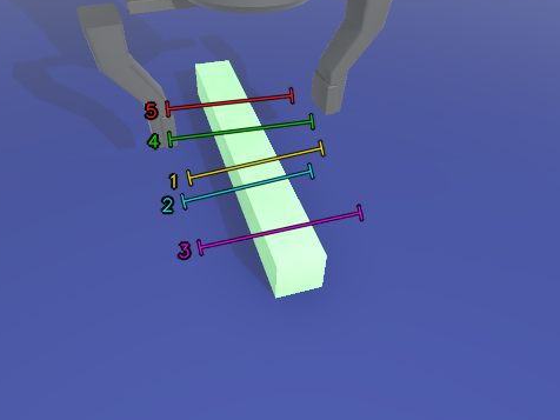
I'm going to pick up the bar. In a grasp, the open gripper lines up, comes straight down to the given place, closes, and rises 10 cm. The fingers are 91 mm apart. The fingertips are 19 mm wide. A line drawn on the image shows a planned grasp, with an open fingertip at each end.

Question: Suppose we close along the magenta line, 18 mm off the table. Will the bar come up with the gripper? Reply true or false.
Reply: true
